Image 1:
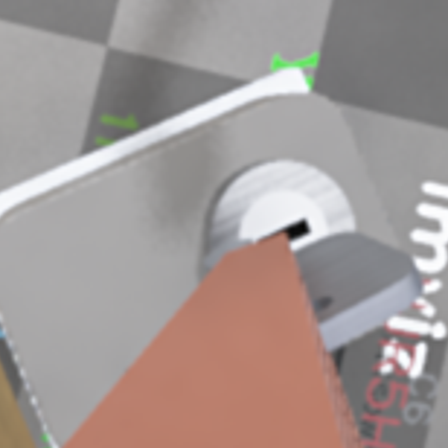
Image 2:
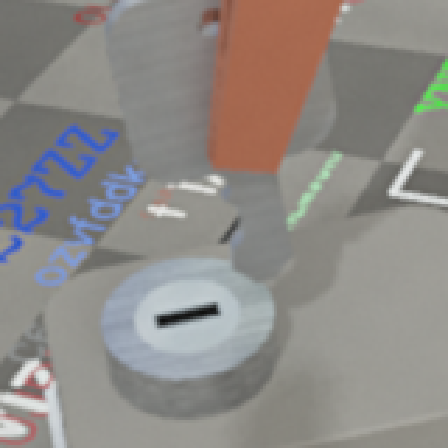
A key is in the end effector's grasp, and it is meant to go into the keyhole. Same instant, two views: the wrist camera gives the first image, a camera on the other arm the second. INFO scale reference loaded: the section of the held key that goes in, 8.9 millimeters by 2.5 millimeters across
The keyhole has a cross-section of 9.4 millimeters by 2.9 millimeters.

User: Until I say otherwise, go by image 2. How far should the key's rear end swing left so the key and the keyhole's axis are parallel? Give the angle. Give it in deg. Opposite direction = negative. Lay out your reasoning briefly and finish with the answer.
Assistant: Tip at (264, 275)
30 mm back along its center line: (225, 89)
If it were straight, that would be at (248, 101)
The difference has a component of 21.3 px left
At about 7.61 px/mm, that's 21.3 / 7.61 = 2.8 mm
Its rear end leans asin(2.8 / 30) = 5° that way, so its tip points right
=> -5
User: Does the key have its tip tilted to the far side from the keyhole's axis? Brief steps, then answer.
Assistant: If it were straight, the key would be seen about 48° from end-on
It's seen about 56° from end-on
Its rear end leans 56 - 48 = 8° to the far side, so its tip points to the near side
=> No
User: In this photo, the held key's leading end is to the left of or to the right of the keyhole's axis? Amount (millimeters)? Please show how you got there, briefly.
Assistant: Tip at (264, 275), keyhole at (187, 315)
Gap along the axis ≈ 7.1 mm
Pushed straight in, it lands at (268, 313)
Its miss has a component of 80.3 px right
Scale that way ≈ 7.1 px/mm
Offset = 80.3 / 7.1 = 11.3 mm
=> 11.3 mm right
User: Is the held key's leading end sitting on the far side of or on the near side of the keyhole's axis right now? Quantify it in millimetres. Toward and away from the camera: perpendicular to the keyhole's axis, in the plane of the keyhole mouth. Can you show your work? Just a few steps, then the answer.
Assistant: Image 2: tip at (264, 275), keyhole at (187, 315)
Image 1: tip at (224, 252), keyhole at (284, 236)
Let g be the gap along the axis, d the offset away from image 2's camera, and s the offset to the right in image 2
s ≈ 11.3 mm
In image 2 it looks 4.0 mm out along the axis: 0.74 g + 0.68 d - 0.02 s = 4.0
In image 1 it looks 5.6 mm across the axis (down is positive): 0.8 d + 0.6 s = 5.6
Solving: g = 7.1 mm, d = -1.5 mm
=> 1.5 mm to the near side
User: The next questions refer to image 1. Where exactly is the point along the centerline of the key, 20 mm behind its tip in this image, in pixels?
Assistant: (267, 280)
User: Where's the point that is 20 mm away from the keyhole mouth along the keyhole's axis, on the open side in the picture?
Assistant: (315, 248)
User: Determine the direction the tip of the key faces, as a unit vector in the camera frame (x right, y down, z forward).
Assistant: [-0.35, 0.00, 0.94]
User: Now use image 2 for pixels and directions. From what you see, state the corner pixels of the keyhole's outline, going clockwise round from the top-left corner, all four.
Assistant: (153, 315), (217, 302), (221, 315), (156, 329)
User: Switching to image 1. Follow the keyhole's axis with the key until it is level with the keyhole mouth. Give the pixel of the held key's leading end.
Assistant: (216, 248)
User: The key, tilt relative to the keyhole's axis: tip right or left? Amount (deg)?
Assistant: 7° left
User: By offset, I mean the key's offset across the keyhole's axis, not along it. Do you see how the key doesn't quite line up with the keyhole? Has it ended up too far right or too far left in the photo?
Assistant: It's ended up too far left.
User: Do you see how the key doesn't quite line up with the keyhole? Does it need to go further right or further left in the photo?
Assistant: It needs to go further right.
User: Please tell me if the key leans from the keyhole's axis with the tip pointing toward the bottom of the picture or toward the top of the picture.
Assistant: Up
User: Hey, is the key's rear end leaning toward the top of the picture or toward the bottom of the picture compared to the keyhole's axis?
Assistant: Down
